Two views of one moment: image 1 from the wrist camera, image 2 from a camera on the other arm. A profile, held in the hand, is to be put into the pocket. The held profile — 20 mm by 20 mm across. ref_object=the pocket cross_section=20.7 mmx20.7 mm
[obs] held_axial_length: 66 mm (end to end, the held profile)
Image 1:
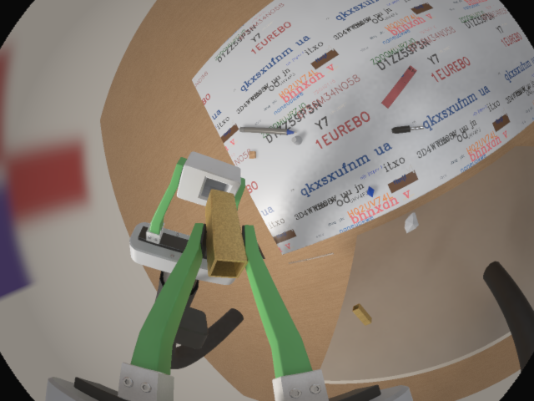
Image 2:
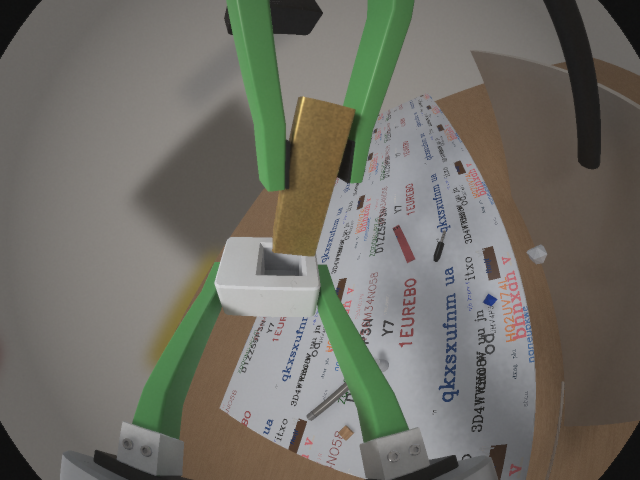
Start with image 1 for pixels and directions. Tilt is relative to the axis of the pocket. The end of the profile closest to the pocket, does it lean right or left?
It leans left.
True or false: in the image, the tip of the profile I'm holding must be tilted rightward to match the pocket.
True
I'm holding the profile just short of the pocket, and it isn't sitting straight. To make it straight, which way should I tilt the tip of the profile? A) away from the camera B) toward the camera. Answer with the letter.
B
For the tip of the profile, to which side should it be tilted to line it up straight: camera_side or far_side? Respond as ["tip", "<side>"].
["tip", "camera_side"]
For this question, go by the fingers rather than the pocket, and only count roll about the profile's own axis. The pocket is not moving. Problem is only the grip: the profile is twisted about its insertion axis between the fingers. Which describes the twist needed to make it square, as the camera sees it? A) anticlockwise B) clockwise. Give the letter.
A
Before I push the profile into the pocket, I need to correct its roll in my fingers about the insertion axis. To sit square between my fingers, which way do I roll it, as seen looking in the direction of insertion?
Counterclockwise
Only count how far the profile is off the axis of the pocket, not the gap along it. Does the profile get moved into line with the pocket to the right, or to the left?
left
